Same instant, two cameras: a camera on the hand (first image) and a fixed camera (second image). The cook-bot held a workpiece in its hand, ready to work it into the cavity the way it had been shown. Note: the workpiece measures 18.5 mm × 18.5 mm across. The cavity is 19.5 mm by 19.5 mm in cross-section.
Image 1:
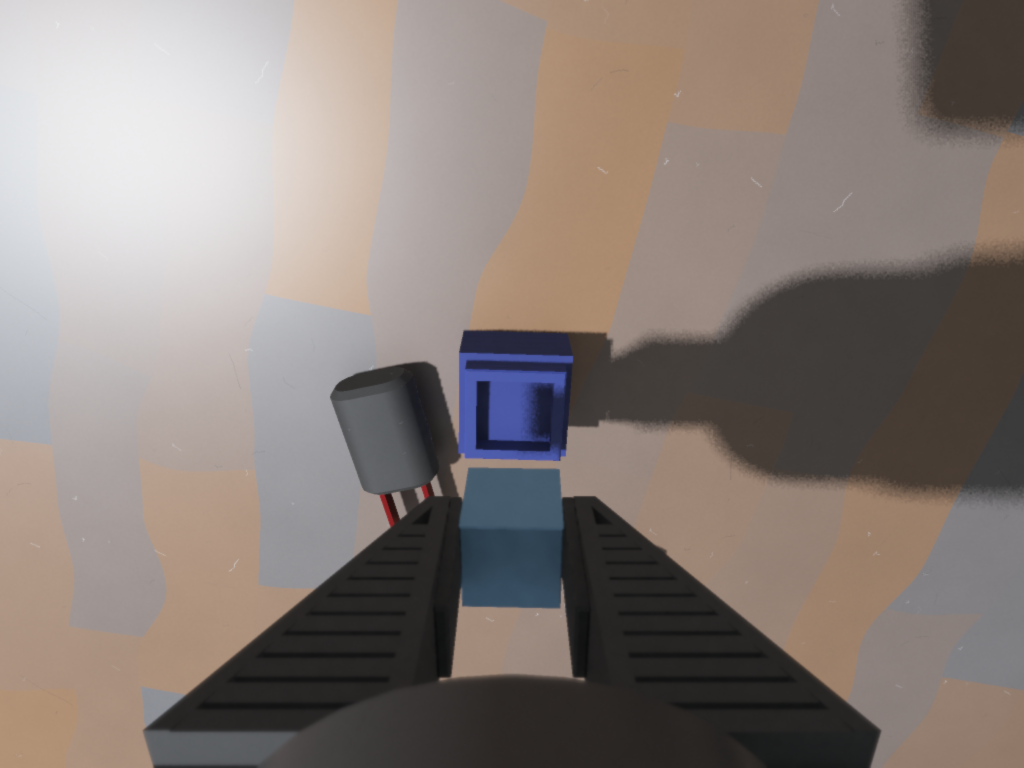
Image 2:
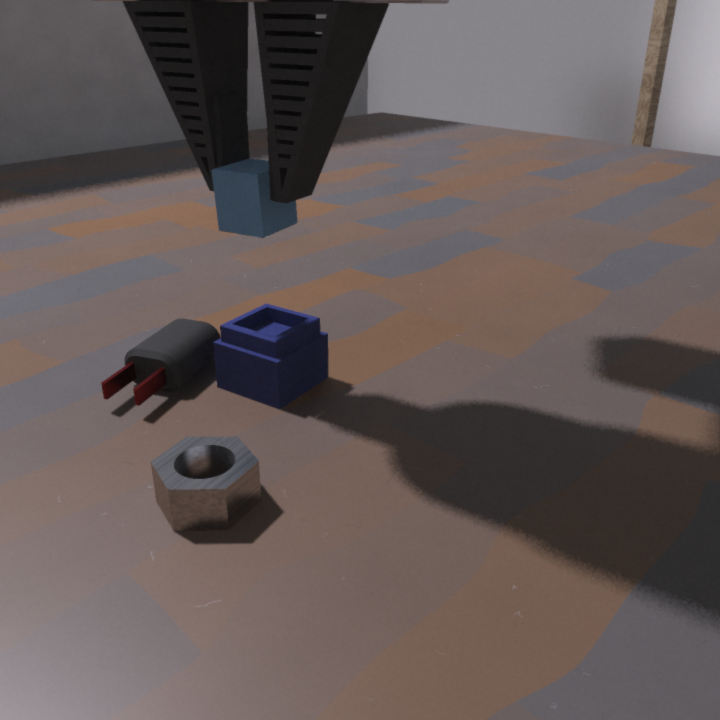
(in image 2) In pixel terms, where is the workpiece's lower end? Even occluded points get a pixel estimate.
[258, 227]
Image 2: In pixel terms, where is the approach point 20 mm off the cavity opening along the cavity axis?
[267, 267]
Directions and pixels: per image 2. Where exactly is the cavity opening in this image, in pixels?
[270, 321]
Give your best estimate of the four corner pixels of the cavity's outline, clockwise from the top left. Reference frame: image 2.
[231, 323], [267, 306], [308, 318], [274, 336]
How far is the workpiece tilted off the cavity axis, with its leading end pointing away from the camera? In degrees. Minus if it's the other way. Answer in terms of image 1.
-2
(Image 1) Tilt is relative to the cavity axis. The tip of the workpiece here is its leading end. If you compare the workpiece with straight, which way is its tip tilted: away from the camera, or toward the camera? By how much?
Toward the camera, 2 degrees
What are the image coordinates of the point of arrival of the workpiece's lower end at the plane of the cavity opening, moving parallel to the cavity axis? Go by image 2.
[264, 324]
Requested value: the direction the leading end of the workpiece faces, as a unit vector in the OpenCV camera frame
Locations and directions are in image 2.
[0.03, 0.89, 0.45]
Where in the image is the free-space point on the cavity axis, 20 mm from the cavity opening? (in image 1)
[514, 455]
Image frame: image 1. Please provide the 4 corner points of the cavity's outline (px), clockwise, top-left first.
[476, 380], [554, 383], [550, 451], [475, 449]
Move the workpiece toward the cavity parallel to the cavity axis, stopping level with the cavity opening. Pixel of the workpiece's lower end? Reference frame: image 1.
[513, 429]
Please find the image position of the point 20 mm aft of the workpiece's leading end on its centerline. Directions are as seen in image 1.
[511, 569]
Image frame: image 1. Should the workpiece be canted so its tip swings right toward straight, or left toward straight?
Left
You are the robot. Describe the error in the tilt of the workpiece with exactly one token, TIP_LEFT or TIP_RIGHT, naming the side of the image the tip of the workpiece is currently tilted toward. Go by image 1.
TIP_RIGHT
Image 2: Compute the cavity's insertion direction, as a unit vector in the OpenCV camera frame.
[-0.01, 0.90, 0.44]
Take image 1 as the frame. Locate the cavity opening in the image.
[514, 417]
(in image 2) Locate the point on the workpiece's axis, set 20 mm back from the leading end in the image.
[252, 166]
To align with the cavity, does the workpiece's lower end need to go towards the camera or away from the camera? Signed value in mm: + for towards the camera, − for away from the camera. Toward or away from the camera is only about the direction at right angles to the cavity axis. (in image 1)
4
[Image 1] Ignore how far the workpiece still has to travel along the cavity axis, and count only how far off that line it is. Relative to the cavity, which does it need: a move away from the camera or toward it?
toward
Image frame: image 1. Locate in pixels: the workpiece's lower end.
[513, 505]
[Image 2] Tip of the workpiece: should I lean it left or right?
Left.
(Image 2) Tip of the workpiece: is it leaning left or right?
Right.
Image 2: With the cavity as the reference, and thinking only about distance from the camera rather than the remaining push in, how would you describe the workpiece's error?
Closer to the camera than the target
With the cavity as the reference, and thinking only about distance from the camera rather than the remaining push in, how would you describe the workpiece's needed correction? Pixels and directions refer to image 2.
Further from the camera
